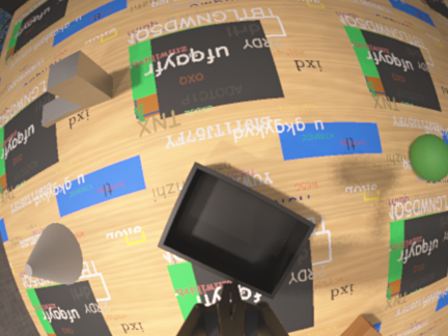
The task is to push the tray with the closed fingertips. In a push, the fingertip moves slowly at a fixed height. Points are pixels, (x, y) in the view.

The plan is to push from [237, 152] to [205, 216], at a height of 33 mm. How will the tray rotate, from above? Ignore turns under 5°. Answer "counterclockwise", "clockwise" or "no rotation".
counterclockwise
